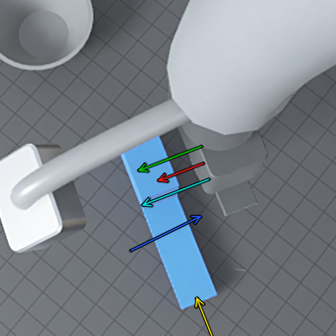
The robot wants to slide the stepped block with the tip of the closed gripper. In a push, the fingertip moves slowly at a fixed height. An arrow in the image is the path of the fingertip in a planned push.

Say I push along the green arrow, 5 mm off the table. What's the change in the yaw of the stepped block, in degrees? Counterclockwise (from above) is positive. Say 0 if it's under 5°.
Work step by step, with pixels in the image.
The push goes from (201, 146) to (139, 170).
In the image, it goes mostly left.
The center of mass is at (155, 190).
The push's line passes above the center of mass.
Pushing left, above the center of mass, turns it counterclockwise.
Answer: 13
